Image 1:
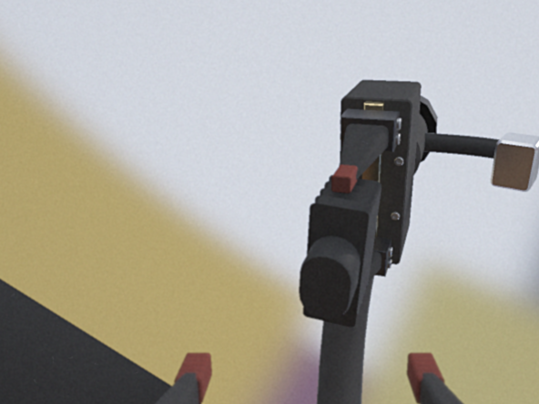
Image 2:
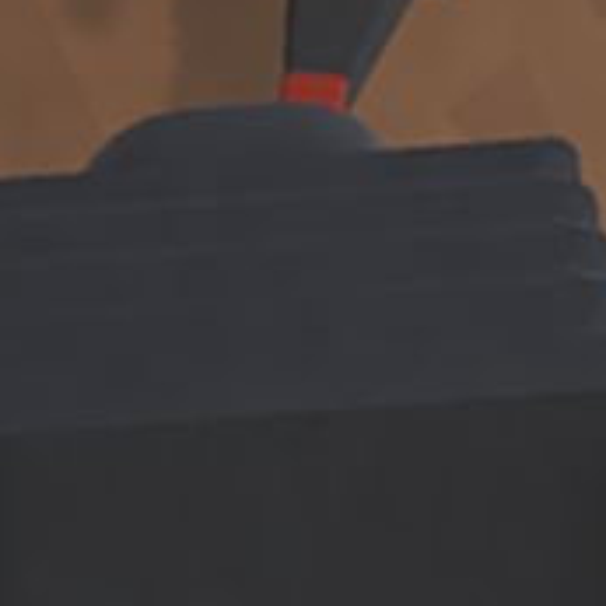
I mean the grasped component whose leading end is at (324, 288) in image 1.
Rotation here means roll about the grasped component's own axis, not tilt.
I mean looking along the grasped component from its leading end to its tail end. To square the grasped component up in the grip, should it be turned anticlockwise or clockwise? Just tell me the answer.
anticlockwise

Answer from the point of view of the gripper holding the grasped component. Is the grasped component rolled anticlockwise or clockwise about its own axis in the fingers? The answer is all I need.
anticlockwise

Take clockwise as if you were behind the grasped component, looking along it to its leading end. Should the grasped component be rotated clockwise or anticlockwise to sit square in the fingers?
clockwise

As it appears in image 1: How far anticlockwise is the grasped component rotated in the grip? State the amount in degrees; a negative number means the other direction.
-4.5
